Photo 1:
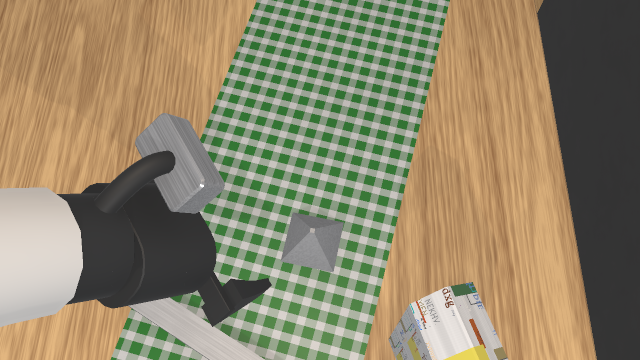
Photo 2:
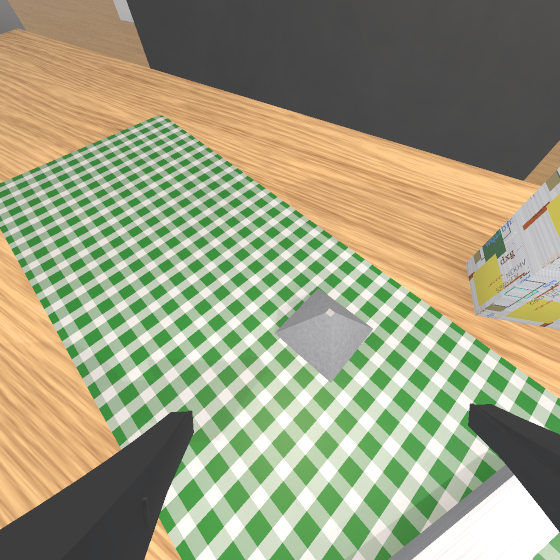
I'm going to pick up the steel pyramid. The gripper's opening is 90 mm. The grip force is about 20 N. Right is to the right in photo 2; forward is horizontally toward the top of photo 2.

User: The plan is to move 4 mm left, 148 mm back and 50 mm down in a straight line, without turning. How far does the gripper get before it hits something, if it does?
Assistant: All the way
